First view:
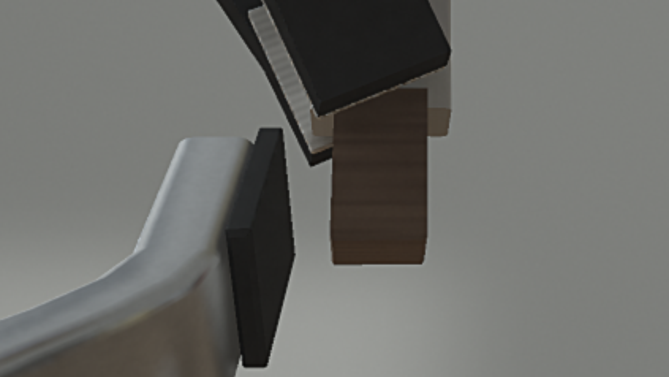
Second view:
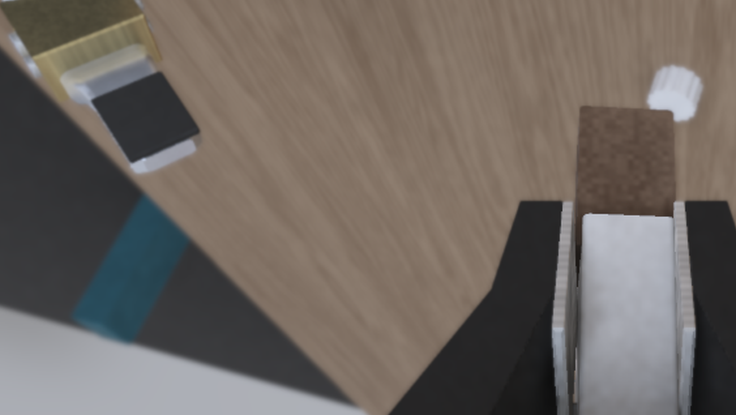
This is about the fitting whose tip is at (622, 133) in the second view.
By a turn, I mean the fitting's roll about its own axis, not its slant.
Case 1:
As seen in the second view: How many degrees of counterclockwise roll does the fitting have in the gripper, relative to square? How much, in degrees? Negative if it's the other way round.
-5
